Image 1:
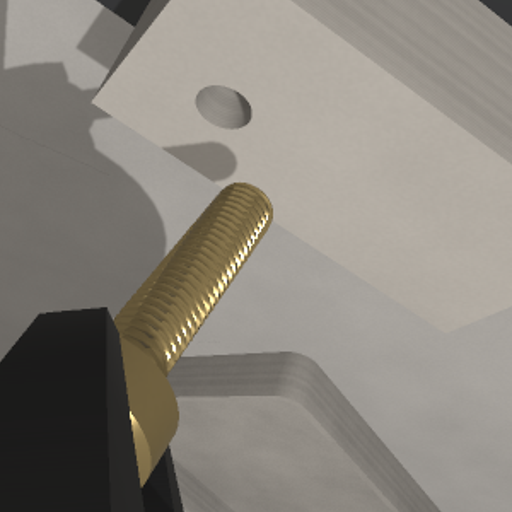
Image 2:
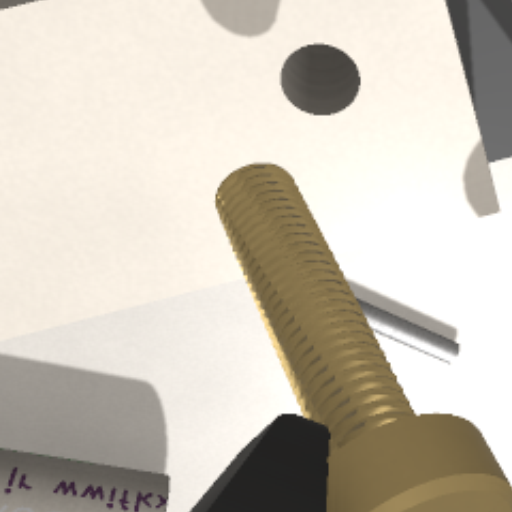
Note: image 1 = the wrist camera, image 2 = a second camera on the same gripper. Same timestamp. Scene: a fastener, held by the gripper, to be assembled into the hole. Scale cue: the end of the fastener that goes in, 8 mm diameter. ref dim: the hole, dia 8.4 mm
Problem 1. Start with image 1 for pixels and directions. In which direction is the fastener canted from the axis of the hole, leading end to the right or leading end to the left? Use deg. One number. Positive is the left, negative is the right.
-11
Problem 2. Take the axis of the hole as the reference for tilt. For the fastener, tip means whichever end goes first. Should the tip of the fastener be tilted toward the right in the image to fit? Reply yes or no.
no
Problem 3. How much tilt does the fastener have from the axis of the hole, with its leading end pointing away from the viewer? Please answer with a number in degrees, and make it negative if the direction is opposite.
17
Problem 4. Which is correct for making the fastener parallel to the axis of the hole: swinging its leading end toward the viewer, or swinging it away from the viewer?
Toward
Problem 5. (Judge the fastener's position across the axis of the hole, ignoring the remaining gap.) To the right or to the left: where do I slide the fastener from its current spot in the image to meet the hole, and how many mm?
To the left, 8 mm
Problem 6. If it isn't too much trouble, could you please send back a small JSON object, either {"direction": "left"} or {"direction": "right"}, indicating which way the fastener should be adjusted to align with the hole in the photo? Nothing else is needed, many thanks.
{"direction": "left"}
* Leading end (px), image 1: (246, 207)
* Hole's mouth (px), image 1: (223, 107)
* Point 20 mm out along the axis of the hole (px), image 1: (177, 214)
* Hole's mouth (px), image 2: (320, 80)
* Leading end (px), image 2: (254, 193)
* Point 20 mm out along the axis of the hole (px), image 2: (317, 172)
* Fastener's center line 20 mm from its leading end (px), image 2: (321, 334)
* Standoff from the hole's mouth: 15 mm
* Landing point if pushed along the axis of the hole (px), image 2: (264, 121)
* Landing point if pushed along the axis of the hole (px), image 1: (276, 125)
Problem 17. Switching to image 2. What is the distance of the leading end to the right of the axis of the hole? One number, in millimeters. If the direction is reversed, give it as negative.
-6
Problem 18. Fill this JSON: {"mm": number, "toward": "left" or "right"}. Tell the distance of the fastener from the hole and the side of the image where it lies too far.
{"mm": 6, "toward": "left"}
